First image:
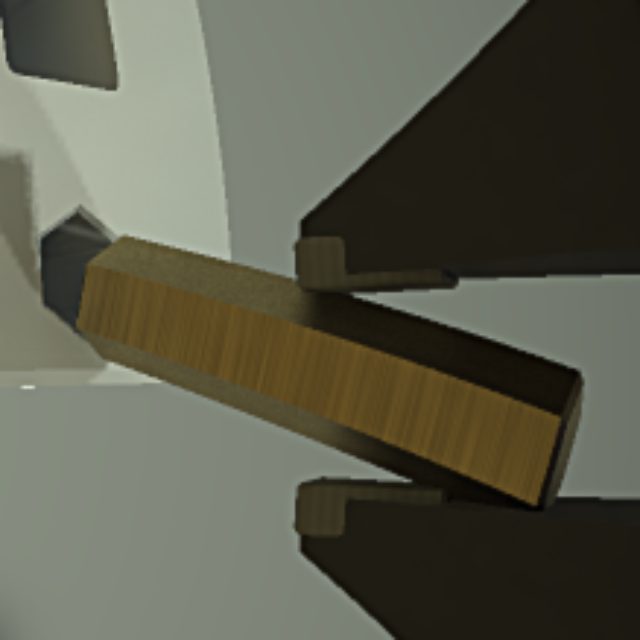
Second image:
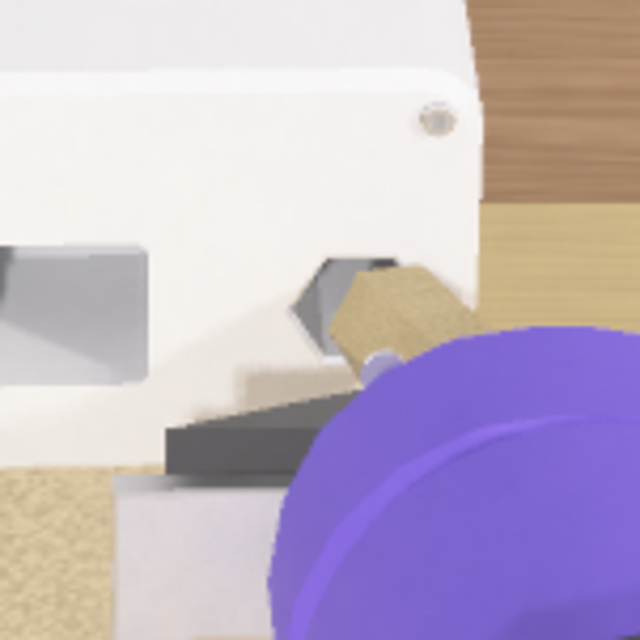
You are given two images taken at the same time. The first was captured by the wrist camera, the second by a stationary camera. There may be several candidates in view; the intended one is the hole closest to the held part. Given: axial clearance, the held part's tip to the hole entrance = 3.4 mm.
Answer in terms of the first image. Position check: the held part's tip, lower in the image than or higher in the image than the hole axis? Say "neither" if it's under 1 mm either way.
Lower
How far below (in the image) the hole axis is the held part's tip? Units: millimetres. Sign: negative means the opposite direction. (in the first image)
3.3
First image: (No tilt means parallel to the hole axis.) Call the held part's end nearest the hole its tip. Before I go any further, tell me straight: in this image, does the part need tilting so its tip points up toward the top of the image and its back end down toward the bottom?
No
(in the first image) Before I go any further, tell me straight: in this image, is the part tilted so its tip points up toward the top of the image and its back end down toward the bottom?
Yes
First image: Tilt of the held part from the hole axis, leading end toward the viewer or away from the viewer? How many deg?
10.6 degrees toward
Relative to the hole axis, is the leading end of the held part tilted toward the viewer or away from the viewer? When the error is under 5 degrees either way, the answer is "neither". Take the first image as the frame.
Toward
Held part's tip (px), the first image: (108, 295)
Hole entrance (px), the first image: (85, 272)
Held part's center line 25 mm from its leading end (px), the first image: (276, 349)
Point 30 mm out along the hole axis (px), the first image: (259, 244)
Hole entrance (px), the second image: (358, 311)
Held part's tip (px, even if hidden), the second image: (387, 320)
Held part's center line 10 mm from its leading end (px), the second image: (417, 348)
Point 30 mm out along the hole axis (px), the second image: (372, 458)
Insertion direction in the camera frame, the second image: [-0.08, -0.46, 0.89]
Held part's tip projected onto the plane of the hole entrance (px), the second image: (385, 304)
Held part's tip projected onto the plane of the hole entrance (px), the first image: (91, 298)
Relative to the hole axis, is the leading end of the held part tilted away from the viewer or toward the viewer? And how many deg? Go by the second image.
11.2 degrees away
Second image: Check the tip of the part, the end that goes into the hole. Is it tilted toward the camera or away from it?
Away from it
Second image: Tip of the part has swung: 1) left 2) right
1
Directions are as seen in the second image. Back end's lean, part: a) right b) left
a
